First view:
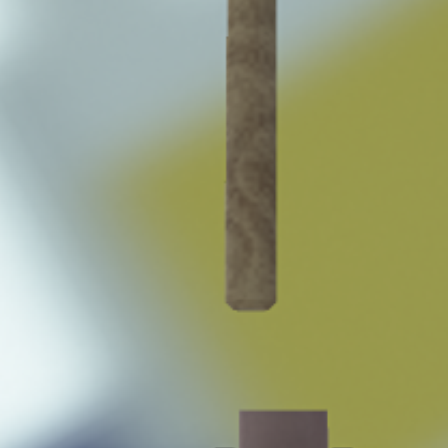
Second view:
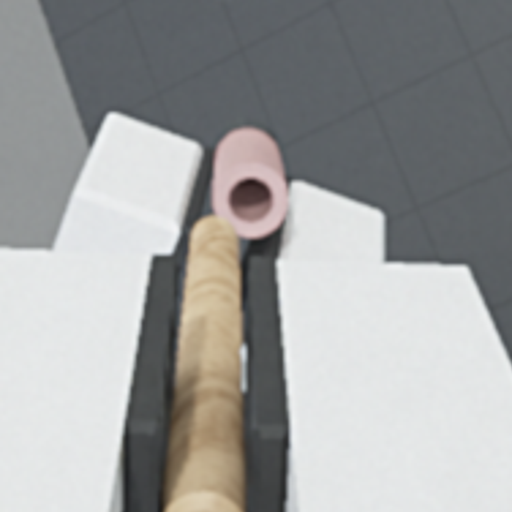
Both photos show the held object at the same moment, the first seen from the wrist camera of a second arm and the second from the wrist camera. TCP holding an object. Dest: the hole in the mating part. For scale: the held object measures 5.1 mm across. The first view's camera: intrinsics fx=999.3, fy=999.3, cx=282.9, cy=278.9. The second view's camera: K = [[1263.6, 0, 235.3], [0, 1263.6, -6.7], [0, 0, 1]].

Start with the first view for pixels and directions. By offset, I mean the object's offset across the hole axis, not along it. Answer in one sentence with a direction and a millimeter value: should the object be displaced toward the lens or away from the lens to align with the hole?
It should be displaced 3 mm away from the lens.
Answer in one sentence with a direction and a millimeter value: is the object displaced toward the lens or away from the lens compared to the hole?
It is displaced 3 mm toward the lens.
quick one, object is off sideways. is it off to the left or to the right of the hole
to the left
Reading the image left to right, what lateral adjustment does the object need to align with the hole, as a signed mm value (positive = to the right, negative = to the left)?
+3 mm
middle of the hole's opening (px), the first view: (283,410)
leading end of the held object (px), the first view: (250,309)
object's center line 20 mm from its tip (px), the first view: (251,110)
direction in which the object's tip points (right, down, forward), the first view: [0.00, 0.99, -0.13]
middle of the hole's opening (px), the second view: (250,199)
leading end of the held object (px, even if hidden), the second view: (214,237)
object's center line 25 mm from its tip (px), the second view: (212,306)
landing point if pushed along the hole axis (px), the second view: (215,217)
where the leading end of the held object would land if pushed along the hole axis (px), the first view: (250,410)
